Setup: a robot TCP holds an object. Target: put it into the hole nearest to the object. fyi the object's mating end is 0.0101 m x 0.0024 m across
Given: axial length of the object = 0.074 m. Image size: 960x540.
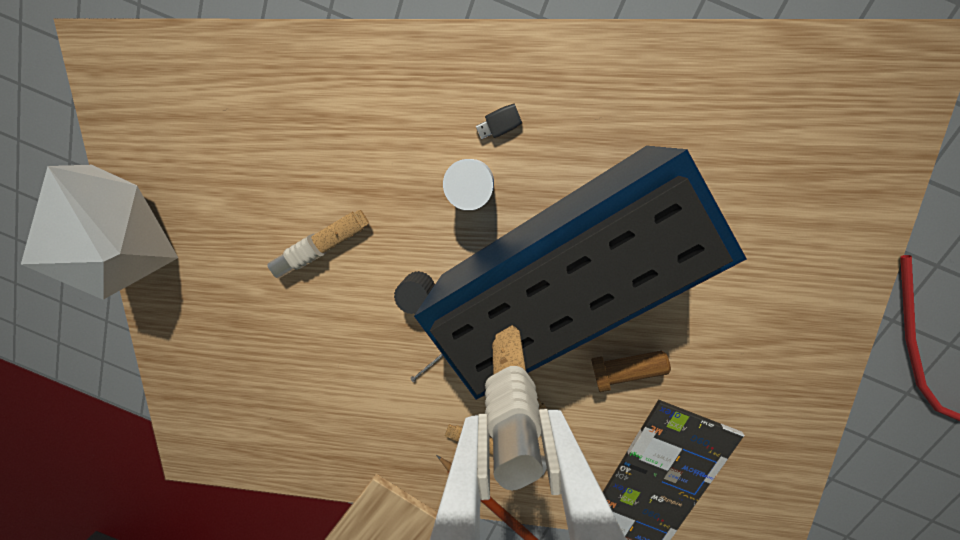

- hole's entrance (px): x=498, y=310
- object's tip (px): x=505, y=332
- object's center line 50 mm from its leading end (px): x=512, y=411
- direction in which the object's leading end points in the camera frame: [0.01, -0.35, 0.94]
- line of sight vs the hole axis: 23°
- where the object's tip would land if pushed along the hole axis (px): x=507, y=316

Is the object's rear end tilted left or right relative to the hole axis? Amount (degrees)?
right, 7°

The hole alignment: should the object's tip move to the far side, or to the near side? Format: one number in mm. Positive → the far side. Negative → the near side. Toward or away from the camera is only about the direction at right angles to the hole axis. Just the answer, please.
-2

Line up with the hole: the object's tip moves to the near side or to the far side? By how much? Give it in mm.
near side, 2 mm

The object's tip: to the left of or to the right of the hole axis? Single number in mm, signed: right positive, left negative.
5

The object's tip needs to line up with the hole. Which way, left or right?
left

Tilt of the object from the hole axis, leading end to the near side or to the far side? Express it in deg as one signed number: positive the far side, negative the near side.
-2

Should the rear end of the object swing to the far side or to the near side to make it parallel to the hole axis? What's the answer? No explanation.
near side
